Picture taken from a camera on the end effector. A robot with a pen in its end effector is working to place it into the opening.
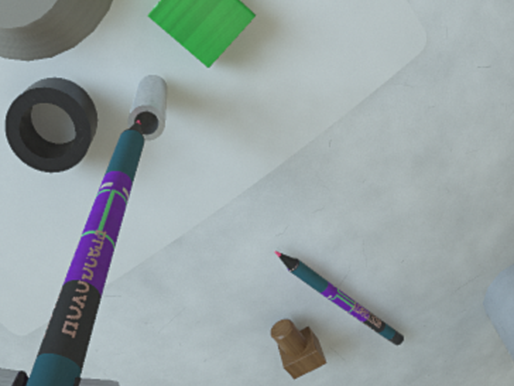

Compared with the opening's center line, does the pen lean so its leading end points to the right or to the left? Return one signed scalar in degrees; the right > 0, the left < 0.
3

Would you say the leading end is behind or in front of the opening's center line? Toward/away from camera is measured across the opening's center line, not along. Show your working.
Leading end at (138, 121), opening at (146, 123)
Gap along the axis ≈ 2.4 mm
Pushed straight in, it lands at (139, 119)
Its miss has a component of 2.2 px toward the viewer
Scale that way ≈ 2.32 px/mm
Offset = 2.2 / 2.32 = 0.9 mm
Final answer: In front

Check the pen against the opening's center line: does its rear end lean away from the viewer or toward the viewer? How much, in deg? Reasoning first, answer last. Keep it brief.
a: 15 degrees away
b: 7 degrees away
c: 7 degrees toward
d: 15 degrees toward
Leading end at (138, 121)
50 mm back along its center line: (115, 190)
If it were straight, that would be at (126, 174)
The difference has a component of 18.6 px away from the viewer
At about 2.92 px/mm, that's 18.6 / 2.92 = 6.4 mm
Its rear end leans asin(6.4 / 50) = 7° that way, so its leading end points toward the viewer
Final answer: b
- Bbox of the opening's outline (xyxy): [134, 111, 158, 134]
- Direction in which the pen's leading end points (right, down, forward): [0.04, -0.37, 0.93]
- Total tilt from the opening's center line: 8 degrees
